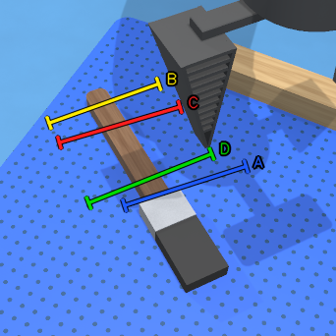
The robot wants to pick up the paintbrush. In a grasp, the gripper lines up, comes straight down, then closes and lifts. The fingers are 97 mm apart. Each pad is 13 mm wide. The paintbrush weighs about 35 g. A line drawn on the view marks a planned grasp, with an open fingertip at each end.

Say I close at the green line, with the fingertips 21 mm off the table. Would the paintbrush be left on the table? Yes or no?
Yes
